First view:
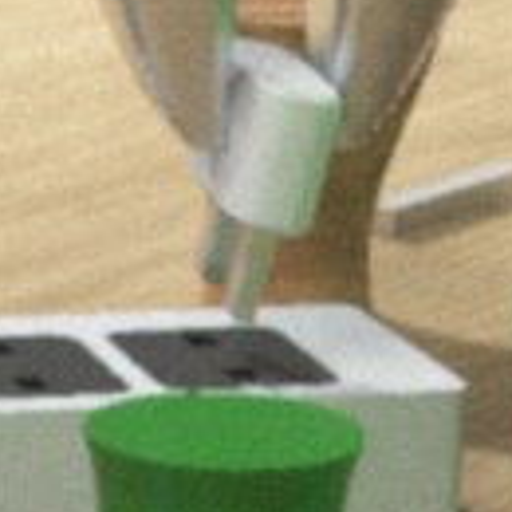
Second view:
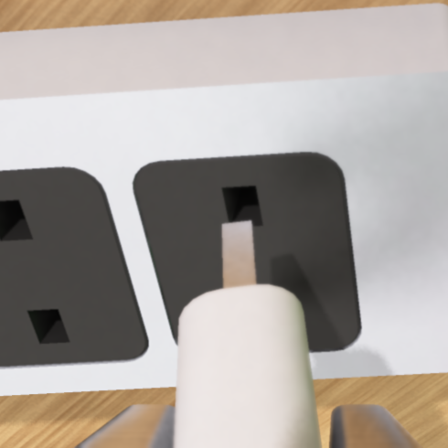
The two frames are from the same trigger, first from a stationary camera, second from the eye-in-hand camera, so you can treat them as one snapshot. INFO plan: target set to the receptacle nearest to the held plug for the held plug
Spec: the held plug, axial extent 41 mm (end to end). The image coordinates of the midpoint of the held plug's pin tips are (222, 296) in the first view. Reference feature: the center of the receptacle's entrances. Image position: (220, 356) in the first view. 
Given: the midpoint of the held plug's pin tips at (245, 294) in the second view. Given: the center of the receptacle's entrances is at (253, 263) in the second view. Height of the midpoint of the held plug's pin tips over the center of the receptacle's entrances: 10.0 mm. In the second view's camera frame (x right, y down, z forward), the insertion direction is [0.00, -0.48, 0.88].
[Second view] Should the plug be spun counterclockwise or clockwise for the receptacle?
Counterclockwise

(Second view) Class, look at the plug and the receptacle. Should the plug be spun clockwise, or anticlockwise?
anticlockwise

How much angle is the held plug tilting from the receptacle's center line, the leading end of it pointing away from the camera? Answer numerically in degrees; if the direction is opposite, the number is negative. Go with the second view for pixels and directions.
-1

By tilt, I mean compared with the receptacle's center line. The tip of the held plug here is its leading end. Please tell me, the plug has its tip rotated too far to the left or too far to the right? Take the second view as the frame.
Too far to the left.

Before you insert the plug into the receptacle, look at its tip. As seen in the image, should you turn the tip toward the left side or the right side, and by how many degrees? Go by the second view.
The right side, 11 degrees

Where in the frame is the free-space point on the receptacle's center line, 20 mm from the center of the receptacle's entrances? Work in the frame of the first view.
(225, 242)

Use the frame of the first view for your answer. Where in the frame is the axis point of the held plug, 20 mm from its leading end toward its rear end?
(251, 185)

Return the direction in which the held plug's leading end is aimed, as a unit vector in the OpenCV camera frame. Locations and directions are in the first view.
[-0.24, 0.96, 0.17]

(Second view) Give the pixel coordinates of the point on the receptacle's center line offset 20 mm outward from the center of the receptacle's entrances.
(232, 355)

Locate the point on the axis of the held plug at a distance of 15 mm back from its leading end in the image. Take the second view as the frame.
(250, 374)

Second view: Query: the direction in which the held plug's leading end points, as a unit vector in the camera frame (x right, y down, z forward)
[-0.19, -0.53, 0.83]

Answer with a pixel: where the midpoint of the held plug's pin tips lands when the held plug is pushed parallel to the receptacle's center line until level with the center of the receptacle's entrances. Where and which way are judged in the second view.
(255, 252)

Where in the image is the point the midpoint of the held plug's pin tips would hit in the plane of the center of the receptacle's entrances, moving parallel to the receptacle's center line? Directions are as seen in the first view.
(220, 353)
